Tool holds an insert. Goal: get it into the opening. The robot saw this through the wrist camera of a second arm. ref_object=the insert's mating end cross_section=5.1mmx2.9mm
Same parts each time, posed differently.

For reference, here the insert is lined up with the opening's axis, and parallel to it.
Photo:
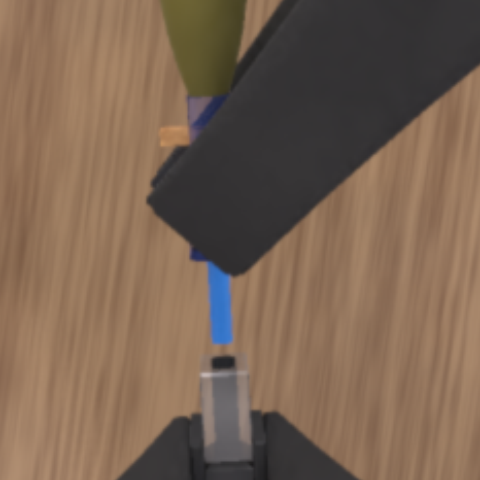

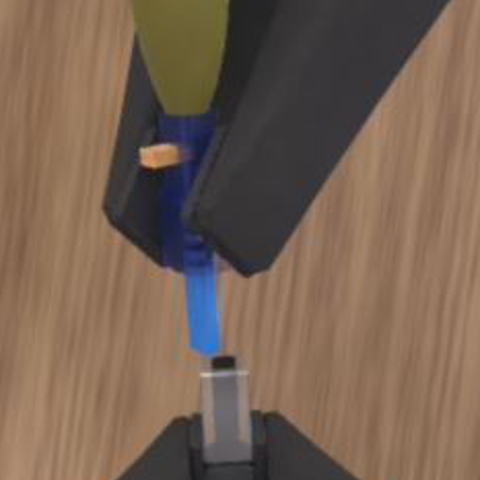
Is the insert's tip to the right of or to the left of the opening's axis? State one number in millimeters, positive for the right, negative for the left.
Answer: -2.6
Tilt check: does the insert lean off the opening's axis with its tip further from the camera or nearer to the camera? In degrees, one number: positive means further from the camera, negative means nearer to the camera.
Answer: 3
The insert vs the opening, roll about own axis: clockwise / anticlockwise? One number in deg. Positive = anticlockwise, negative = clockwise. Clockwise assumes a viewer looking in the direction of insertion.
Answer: 32
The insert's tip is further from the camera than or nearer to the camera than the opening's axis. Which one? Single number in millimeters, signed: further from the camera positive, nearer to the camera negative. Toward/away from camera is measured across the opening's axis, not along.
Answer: 1.6
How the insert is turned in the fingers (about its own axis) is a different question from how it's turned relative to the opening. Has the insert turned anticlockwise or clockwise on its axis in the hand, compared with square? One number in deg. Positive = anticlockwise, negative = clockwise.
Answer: -19
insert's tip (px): (204, 348)

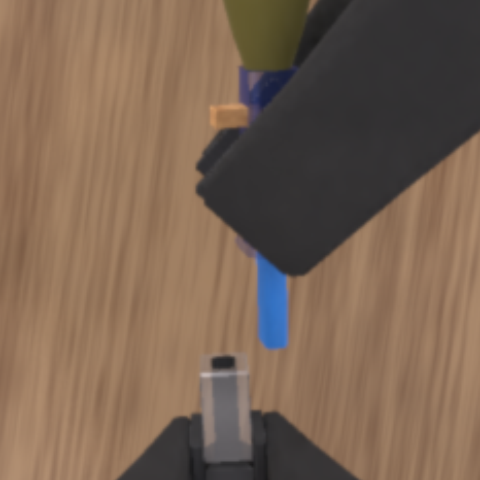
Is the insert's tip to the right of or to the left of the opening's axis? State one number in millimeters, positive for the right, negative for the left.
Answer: 6.8
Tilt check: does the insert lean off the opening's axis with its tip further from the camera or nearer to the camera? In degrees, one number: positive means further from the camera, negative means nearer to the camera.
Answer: 3
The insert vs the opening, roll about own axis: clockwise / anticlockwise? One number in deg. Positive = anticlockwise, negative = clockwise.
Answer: 12
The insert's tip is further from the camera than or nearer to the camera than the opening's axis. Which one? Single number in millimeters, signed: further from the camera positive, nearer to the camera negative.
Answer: -15.7
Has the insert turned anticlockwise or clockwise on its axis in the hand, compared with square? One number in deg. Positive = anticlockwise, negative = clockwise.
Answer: 12
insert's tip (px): (273, 342)

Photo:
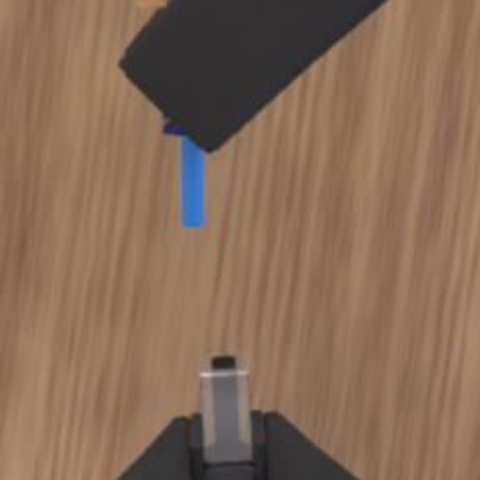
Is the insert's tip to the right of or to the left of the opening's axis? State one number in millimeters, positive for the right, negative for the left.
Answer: -3.1
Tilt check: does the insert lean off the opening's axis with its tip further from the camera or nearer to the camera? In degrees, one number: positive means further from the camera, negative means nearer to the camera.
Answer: 3
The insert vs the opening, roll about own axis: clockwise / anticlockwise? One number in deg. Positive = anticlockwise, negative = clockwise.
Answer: 0
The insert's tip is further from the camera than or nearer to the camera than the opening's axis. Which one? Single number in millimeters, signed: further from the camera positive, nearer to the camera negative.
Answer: -1.6
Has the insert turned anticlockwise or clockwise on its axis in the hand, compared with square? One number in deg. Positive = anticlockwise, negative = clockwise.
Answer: 0
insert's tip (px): (193, 222)
